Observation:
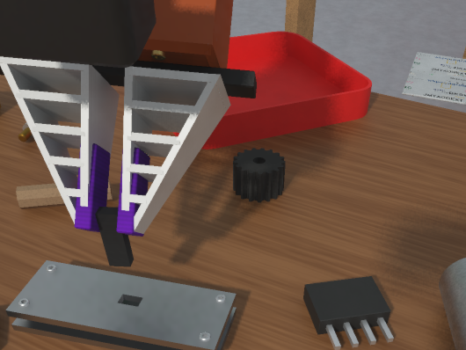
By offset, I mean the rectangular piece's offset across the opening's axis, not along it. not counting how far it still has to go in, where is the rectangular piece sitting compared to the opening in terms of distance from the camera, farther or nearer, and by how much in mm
farther, 2 mm

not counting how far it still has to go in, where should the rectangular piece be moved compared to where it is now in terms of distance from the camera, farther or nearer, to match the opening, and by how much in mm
nearer, 2 mm

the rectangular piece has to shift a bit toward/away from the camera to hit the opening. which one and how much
toward, 2 mm

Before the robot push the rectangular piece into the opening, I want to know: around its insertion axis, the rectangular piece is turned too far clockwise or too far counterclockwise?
Too far counterclockwise

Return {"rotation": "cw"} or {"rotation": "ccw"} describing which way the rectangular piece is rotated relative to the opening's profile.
{"rotation": "ccw"}

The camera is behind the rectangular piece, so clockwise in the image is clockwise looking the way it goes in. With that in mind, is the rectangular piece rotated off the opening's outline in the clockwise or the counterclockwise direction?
It's rotated off in the counterclockwise direction.

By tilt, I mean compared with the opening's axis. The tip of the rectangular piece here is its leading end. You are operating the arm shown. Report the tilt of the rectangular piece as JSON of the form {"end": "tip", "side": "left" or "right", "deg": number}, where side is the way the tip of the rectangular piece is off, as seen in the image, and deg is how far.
{"end": "tip", "side": "right", "deg": 3}
